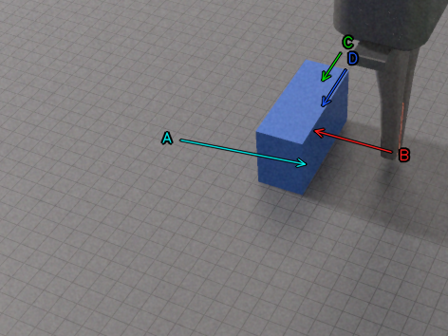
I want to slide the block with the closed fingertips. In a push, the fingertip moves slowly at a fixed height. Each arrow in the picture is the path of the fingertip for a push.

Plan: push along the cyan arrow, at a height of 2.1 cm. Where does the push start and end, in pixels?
From [180, 140] to [305, 164]

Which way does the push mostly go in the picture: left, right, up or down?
right

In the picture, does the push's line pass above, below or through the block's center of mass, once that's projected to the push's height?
Below it

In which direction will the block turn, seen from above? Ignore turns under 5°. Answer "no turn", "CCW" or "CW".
CCW
